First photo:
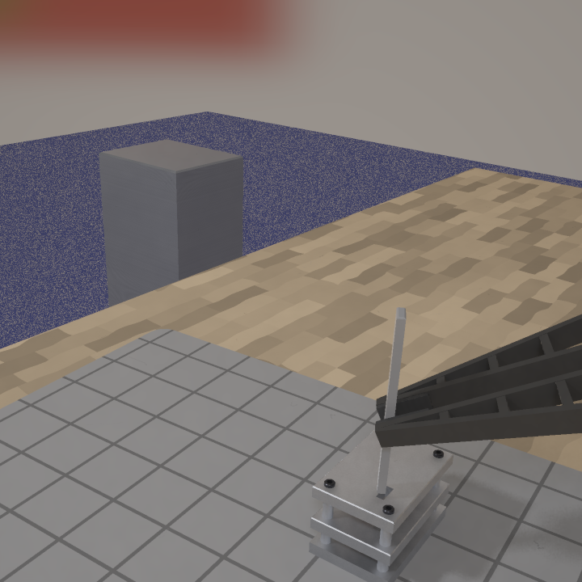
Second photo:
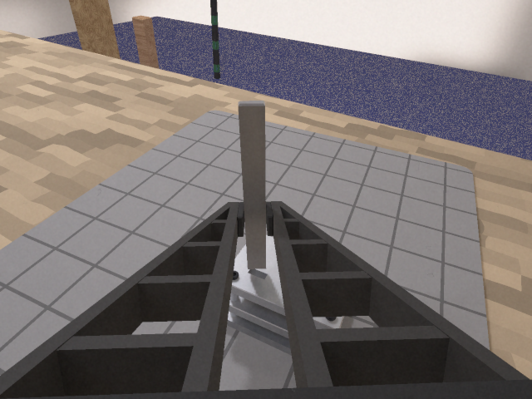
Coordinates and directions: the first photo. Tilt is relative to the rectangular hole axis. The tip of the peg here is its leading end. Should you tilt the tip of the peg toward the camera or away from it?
toward
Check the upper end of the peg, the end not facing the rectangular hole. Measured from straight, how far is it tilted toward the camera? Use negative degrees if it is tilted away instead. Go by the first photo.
3°
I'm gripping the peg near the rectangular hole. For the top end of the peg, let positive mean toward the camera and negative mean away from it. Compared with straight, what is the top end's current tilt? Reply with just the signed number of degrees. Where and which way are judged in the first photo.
3
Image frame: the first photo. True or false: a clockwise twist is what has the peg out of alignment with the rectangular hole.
False
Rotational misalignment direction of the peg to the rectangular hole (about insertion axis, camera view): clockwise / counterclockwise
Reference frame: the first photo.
counterclockwise
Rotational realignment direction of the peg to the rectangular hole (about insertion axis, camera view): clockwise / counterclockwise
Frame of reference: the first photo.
clockwise
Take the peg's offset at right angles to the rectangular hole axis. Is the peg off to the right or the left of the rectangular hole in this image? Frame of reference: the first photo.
The left
